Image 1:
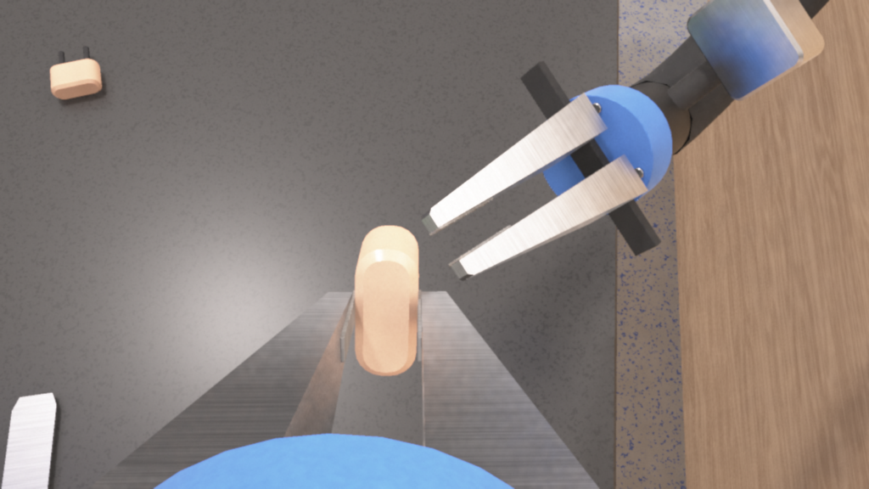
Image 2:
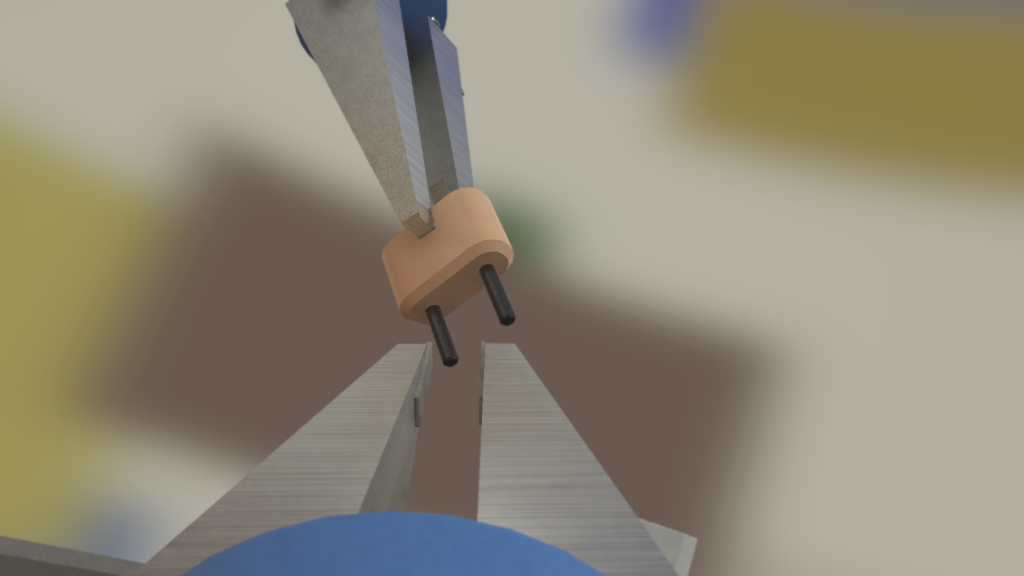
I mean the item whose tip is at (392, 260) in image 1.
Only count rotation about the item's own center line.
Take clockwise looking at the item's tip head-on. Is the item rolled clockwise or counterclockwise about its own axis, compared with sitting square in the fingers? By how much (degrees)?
2° counterclockwise
